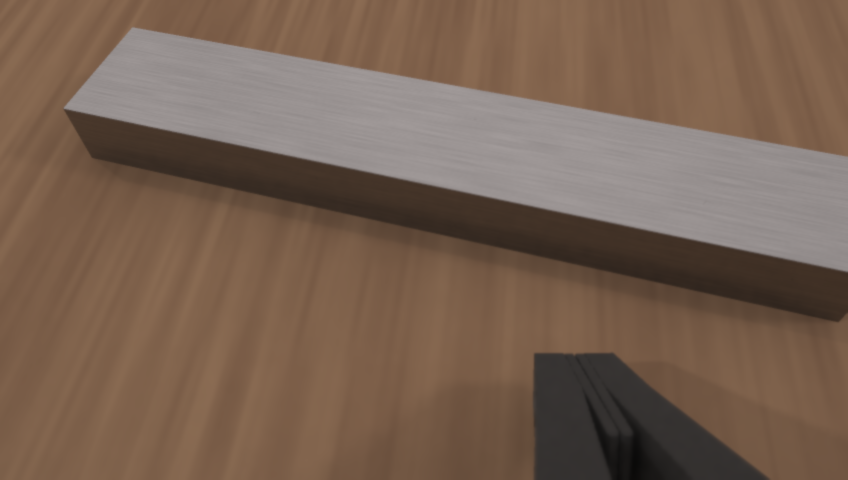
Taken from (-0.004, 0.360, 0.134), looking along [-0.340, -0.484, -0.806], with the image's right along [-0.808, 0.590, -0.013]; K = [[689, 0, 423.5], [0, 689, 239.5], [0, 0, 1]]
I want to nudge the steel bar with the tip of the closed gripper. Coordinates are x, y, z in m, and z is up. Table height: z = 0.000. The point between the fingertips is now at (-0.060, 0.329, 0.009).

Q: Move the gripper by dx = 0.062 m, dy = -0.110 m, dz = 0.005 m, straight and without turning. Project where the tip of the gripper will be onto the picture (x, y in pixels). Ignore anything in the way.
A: (60, 166)

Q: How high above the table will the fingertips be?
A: 0.014 m

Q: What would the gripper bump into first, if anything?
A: Nothing
